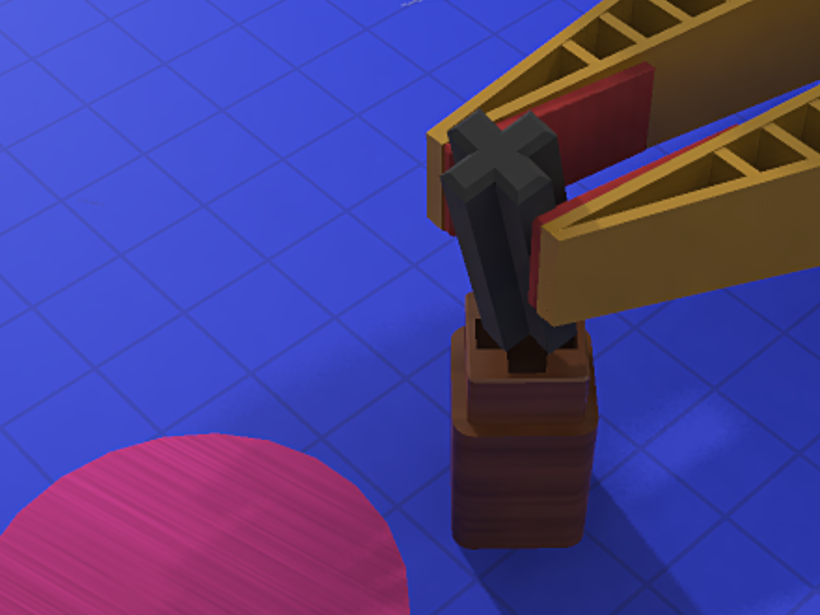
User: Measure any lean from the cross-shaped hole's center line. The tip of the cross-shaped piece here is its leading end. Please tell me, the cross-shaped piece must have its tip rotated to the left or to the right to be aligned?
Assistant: To the left.
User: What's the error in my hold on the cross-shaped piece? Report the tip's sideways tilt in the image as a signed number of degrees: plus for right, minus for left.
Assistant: 8°
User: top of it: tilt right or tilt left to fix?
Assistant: right
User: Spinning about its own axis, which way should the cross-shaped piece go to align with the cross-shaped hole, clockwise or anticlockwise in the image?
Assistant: It should go clockwise.
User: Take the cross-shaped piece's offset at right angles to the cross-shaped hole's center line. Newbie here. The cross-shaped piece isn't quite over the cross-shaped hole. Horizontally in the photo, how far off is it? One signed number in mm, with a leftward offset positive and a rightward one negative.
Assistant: -0.8 mm
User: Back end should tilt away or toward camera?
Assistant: away
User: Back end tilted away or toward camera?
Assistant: toward
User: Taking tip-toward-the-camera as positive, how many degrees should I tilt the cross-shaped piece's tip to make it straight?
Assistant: 14 degrees
